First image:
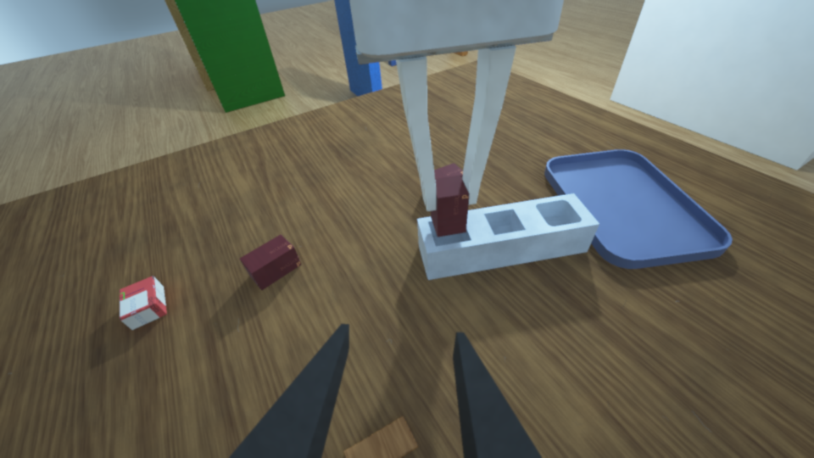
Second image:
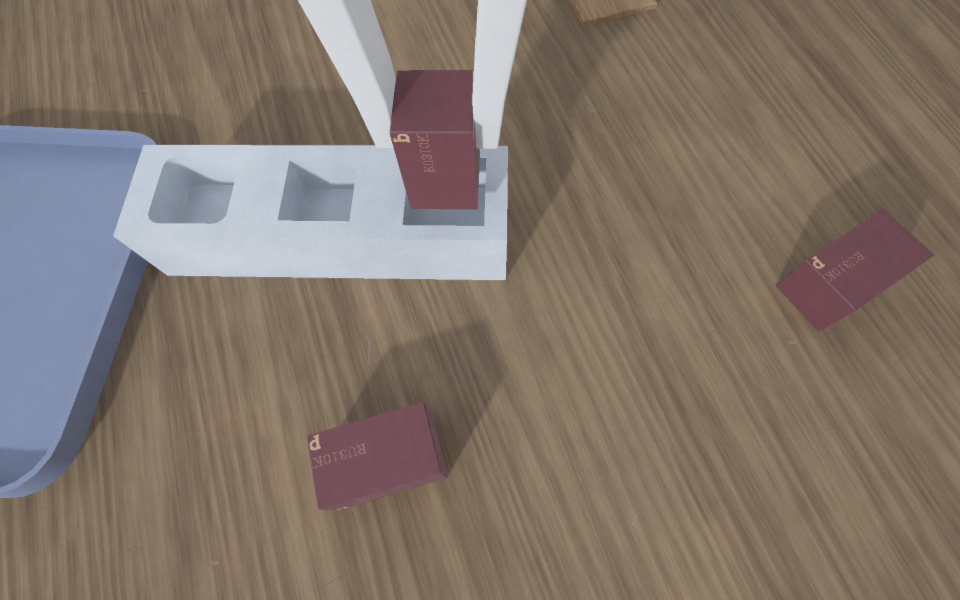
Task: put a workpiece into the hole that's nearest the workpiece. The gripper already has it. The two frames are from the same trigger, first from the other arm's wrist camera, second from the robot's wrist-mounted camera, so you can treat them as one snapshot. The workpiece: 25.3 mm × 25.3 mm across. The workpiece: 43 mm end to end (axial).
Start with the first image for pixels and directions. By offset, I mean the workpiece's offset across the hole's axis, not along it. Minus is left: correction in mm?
1.0 mm
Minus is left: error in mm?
-1.0 mm
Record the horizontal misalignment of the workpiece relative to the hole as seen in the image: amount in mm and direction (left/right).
1.0 mm left
